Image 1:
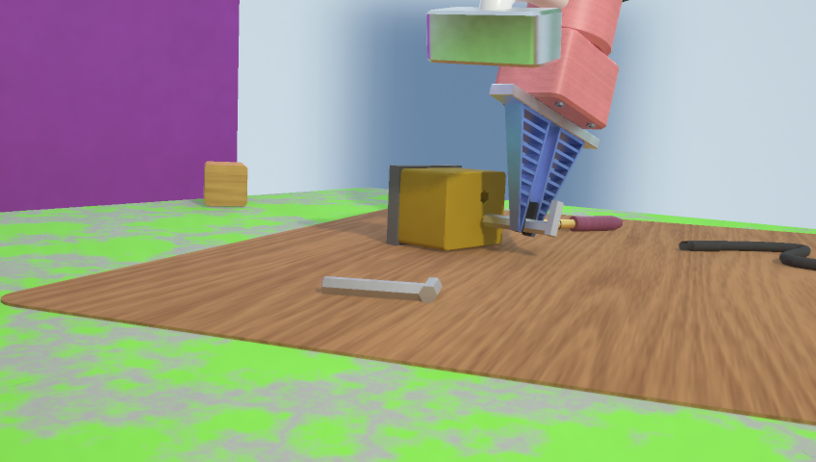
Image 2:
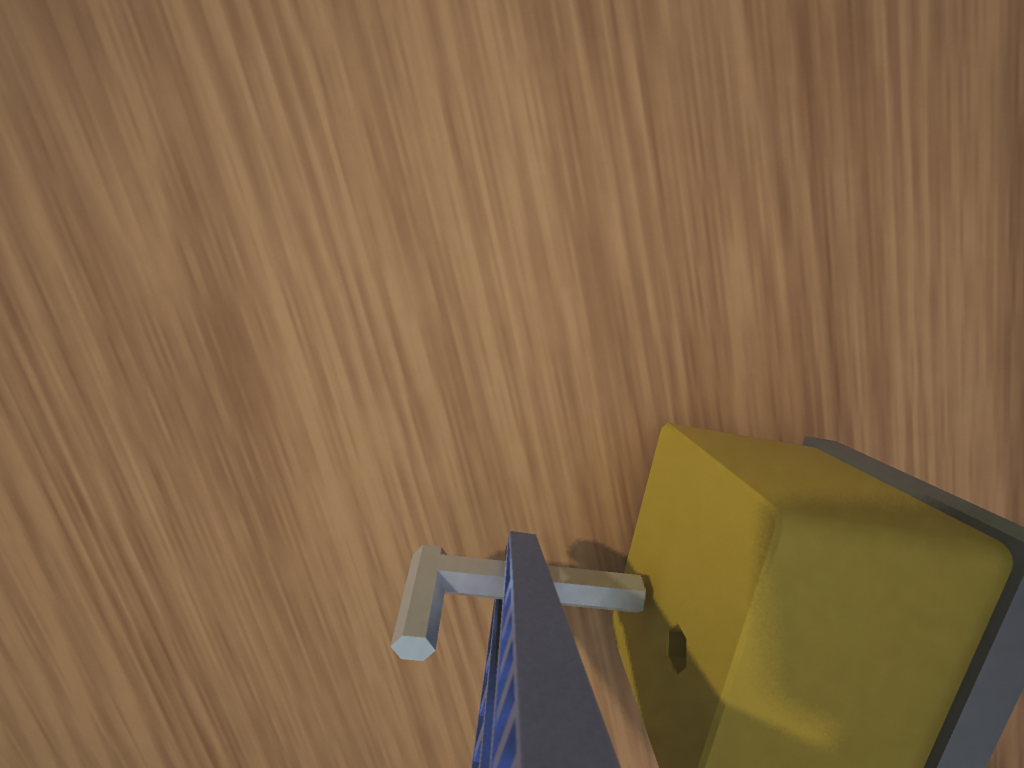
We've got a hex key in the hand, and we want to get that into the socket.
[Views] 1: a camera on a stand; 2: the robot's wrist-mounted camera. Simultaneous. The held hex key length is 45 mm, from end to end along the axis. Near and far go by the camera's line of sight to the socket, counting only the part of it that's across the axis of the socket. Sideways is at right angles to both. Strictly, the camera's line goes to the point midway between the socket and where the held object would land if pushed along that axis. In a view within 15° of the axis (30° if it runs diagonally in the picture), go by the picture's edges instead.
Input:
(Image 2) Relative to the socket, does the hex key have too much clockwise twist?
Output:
Yes.

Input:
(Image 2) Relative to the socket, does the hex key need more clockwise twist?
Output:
No.

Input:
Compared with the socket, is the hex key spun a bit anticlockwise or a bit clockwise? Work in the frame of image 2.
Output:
clockwise

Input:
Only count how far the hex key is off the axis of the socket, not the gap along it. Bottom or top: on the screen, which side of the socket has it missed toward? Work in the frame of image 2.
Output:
top

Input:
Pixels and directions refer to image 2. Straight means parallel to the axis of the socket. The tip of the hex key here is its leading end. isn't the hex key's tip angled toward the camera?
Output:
yes

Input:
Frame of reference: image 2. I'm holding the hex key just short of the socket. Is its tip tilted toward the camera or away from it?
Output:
Toward the camera.

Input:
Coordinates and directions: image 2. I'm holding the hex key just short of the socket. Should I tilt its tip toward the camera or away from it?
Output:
Away from the camera.

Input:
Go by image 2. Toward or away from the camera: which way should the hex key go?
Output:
Toward the camera
